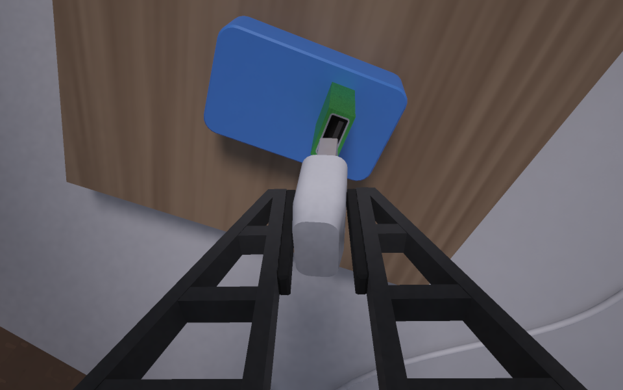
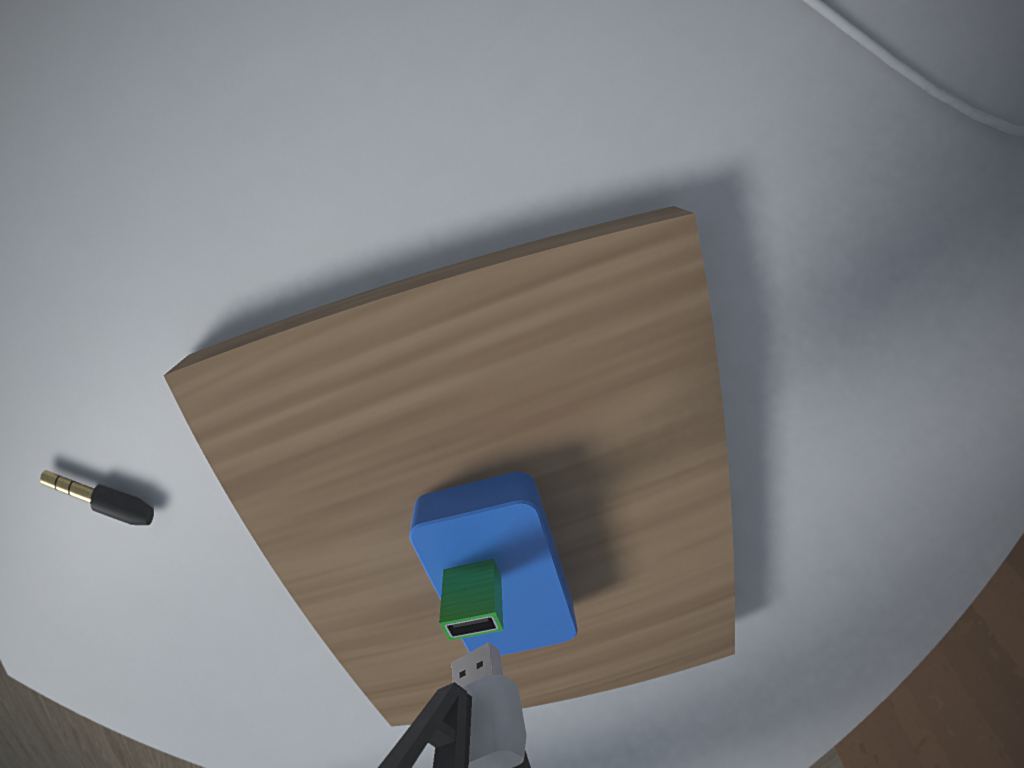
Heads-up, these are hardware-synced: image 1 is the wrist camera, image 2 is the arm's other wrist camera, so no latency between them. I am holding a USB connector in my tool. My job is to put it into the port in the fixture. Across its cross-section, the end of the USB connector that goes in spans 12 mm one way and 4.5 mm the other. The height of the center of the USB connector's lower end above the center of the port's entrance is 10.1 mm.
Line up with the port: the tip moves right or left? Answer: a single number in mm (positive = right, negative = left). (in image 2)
-1.0

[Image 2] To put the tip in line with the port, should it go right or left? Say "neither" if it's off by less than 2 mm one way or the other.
neither

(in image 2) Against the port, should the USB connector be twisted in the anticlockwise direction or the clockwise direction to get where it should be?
clockwise

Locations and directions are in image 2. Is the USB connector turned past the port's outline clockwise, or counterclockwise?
counterclockwise

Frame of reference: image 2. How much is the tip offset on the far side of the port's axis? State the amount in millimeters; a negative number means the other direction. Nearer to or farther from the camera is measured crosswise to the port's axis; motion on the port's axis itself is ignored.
-0.4

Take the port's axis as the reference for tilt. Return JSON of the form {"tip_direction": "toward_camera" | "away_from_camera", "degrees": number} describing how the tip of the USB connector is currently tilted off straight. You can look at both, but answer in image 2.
{"tip_direction": "away_from_camera", "degrees": 2}

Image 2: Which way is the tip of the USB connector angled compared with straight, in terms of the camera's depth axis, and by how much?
Away from the camera, 2°

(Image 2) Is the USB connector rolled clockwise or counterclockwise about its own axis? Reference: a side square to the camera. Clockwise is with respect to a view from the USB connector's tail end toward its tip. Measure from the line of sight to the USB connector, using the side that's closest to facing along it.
counterclockwise

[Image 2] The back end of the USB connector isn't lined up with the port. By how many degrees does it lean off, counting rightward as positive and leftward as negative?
+4°

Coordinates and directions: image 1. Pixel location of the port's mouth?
[332, 136]

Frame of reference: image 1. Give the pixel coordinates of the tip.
[328, 157]

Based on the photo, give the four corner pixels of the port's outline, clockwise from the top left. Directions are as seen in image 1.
[331, 114], [348, 120], [332, 157], [316, 152]

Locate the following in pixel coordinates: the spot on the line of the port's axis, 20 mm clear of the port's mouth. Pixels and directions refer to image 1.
[328, 174]

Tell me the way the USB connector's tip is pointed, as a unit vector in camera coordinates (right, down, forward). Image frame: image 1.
[0.11, -0.65, 0.76]

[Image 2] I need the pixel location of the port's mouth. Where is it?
[471, 627]

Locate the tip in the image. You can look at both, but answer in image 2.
[475, 655]

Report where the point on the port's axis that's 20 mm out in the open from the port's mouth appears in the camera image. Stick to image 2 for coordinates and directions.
[470, 688]

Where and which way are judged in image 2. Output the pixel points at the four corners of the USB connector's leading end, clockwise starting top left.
[450, 661], [488, 641], [500, 649], [462, 669]

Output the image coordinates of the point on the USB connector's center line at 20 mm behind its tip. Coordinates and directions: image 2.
[481, 721]

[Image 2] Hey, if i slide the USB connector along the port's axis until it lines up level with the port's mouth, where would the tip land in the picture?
[475, 626]

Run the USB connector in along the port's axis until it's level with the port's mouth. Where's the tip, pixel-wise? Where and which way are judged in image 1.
[330, 140]

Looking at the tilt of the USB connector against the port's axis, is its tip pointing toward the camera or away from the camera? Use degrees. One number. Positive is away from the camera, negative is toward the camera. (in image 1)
-5

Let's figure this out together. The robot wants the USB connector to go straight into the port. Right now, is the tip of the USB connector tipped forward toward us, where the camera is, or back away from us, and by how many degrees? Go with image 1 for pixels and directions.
Forward toward us, 5 degrees.
